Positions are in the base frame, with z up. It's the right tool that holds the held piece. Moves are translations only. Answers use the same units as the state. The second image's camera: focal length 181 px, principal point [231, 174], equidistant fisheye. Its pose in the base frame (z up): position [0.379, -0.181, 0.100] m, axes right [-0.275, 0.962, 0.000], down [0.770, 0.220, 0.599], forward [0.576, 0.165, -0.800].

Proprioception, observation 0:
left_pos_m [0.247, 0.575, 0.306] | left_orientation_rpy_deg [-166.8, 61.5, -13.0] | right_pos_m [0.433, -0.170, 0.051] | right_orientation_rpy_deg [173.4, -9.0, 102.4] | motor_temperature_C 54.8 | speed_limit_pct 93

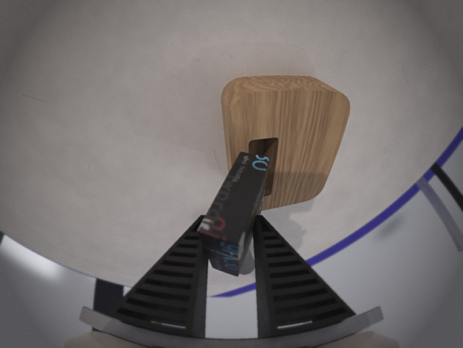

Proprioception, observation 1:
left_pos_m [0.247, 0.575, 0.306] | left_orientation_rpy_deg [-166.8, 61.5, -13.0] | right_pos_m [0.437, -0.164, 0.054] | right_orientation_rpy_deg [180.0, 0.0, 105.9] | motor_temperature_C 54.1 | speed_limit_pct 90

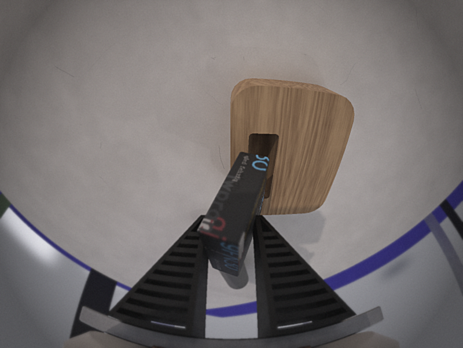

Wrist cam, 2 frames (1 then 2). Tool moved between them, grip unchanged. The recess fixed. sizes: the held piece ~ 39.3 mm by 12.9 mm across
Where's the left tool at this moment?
[0.247, 0.575, 0.306]
